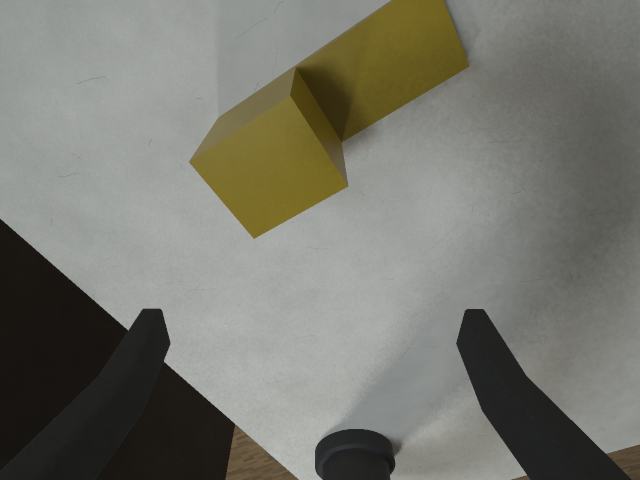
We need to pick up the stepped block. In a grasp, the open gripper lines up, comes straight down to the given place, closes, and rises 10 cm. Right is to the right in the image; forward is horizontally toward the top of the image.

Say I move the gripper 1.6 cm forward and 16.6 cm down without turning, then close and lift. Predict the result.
It slips out as the fingers close.

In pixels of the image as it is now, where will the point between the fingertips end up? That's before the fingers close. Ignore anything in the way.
(315, 92)

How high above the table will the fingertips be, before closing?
3.1 cm

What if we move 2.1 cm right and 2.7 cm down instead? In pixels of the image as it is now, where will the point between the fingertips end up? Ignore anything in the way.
(385, 261)

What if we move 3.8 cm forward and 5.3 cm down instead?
(312, 106)

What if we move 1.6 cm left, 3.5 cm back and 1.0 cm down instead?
(263, 387)

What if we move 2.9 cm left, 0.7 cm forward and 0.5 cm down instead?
(192, 293)
